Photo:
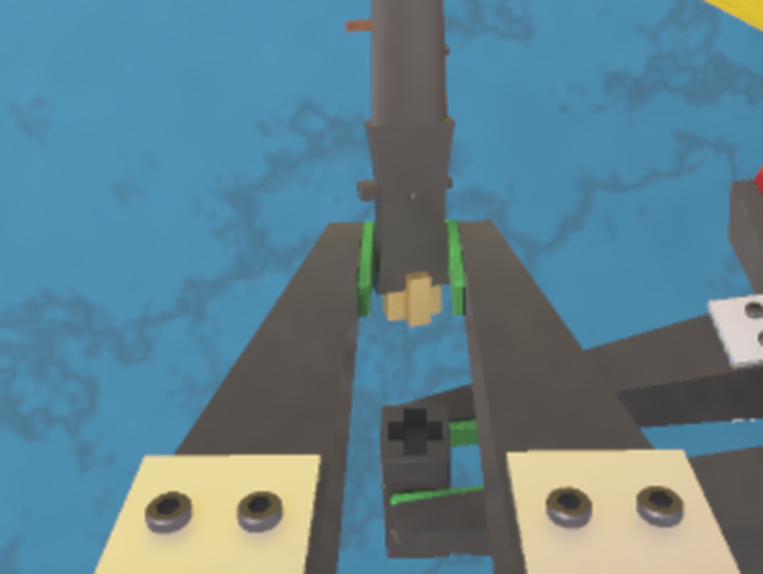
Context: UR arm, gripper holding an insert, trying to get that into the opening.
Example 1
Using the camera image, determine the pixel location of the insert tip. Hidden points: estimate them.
(412, 312)
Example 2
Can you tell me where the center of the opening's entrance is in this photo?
(415, 431)
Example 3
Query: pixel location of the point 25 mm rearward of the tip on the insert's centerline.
(410, 178)
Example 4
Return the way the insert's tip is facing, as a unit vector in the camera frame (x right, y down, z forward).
[0.01, 0.94, 0.33]
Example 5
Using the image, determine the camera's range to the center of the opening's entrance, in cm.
17.1 cm
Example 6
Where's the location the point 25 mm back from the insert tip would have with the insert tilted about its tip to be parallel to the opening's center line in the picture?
(408, 197)
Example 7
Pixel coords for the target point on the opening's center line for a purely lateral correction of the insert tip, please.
(411, 320)
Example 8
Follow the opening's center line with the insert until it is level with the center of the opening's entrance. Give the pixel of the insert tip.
(415, 423)
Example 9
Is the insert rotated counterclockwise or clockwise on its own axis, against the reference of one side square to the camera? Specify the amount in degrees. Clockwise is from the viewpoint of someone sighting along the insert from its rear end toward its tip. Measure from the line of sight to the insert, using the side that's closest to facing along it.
17° counterclockwise
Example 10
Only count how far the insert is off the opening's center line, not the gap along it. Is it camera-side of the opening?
No.
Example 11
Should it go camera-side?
Yes.
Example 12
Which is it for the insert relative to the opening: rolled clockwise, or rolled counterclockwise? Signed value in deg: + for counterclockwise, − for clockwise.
+17
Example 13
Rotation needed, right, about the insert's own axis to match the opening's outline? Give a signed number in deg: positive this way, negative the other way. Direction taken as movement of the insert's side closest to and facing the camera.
-17
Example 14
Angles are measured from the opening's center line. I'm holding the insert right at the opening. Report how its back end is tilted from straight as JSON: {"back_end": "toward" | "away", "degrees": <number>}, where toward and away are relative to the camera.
{"back_end": "away", "degrees": 15}
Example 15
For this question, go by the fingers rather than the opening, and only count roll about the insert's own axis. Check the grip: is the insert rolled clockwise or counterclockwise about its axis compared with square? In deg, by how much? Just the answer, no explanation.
17° counterclockwise
